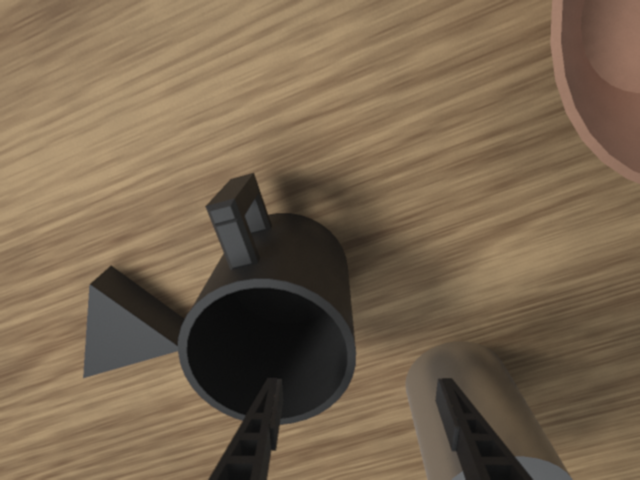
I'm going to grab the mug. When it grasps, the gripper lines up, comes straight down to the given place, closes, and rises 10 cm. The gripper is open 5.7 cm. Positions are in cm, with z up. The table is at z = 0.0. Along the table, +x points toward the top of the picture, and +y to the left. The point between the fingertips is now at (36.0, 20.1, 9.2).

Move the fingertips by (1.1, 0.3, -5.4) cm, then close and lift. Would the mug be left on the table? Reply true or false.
false

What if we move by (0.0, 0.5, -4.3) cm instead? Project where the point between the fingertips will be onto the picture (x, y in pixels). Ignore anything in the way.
(343, 323)

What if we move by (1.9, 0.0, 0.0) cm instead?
(360, 348)

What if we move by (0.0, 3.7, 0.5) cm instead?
(256, 398)

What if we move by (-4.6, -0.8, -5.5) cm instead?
(363, 384)
